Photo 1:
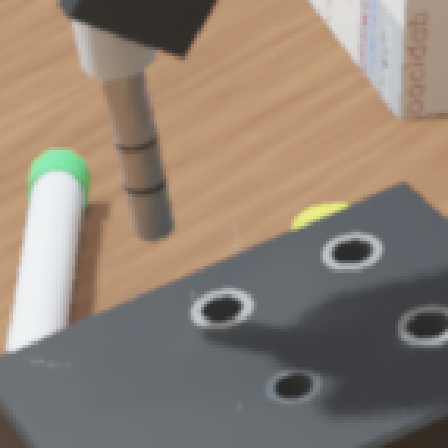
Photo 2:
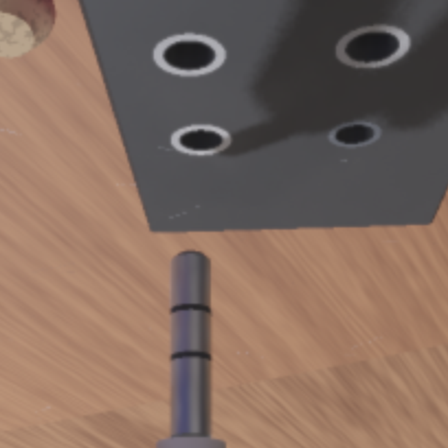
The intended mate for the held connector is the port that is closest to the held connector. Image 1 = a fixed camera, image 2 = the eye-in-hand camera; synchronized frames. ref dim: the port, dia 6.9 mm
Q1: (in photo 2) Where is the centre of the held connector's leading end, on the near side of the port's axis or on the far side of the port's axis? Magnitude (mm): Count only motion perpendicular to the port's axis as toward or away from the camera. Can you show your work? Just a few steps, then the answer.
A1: Photo 2: leading end at [190, 255], port at [201, 140]
Photo 1: leading end at [156, 233], port at [222, 309]
Let g be the gap along the axis, d the offset away from photo 2's camera, and s the offset to the right in photo 2
s ≈ -1.6 mm
In photo 2 it looks 17.6 mm out along the axis: 0.88 g + 0.47 d = 17.6
In photo 1 it looks -7.3 mm across the axis (right is positive): -0.96 d + 0.27 s = -7.3
Solving: g = 16.2 mm, d = 7.2 mm
Final answer: Far side, 7.2 mm
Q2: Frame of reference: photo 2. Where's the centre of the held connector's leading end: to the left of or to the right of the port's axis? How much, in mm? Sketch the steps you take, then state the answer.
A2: Leading end at [190, 255], port at [201, 140]
Gap along the axis ≈ 16.2 mm
Pushed straight in, it lands at [190, 161]
Its miss has a component of 10.2 px left
Scale that way ≈ 6.35 px/mm
Offset = 10.2 / 6.35 = 1.6 mm
Final answer: Left, 1.6 mm
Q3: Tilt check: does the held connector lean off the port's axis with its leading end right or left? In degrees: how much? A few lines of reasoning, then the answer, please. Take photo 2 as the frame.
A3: Leading end at [190, 255]
20 mm back along its center line: [190, 378]
If it were straight, that would be at [190, 378]
The difference has a component of 0.0 px right
At about 6.55 px/mm, that's 0.0 / 6.55 = 0.0 mm
Its tail end leans asin(0.0 / 20) = 0° that way
Final answer: 0 degrees
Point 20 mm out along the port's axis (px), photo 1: [199, 201]
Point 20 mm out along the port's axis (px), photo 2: [201, 262]
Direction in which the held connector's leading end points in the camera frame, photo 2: [0.00, -0.97, 0.22]
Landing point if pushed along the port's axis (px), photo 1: [175, 320]
